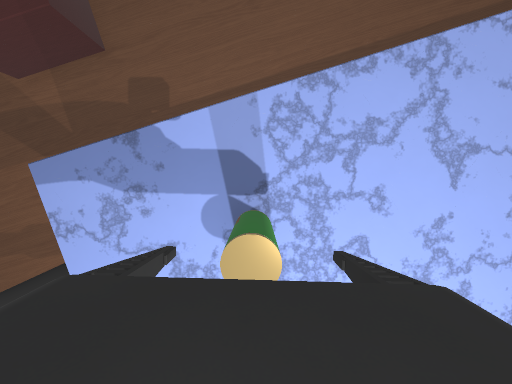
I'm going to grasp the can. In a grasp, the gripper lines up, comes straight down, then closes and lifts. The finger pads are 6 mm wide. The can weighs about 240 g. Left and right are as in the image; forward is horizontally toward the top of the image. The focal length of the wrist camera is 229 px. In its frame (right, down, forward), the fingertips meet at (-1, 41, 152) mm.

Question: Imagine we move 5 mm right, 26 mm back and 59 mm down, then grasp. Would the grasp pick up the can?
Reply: Yes
